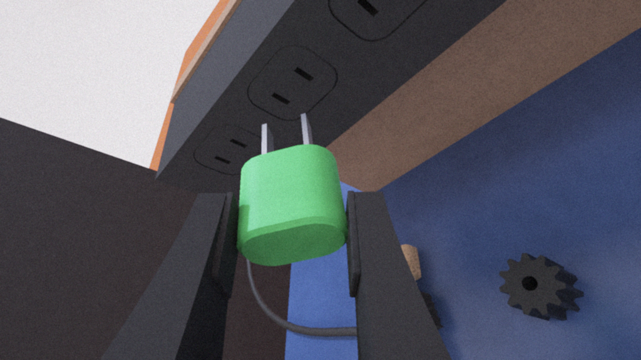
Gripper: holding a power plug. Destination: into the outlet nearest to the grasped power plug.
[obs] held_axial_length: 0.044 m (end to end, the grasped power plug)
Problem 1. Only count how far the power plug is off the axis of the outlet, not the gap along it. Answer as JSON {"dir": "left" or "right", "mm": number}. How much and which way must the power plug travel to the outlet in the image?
{"dir": "right", "mm": 2}
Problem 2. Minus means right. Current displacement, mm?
2 mm
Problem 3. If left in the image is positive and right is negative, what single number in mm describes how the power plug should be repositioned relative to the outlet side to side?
-2 mm
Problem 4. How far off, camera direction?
4 mm too far from the camera.
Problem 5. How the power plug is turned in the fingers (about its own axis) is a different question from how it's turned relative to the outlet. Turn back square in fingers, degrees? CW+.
+14°
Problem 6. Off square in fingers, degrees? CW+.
-14°
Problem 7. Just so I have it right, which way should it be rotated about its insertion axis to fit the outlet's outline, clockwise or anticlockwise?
Anticlockwise
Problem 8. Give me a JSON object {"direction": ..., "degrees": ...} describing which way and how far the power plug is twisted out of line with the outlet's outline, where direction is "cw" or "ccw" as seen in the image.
{"direction": "cw", "degrees": 35}
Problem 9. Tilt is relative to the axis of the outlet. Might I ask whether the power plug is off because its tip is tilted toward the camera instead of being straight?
No
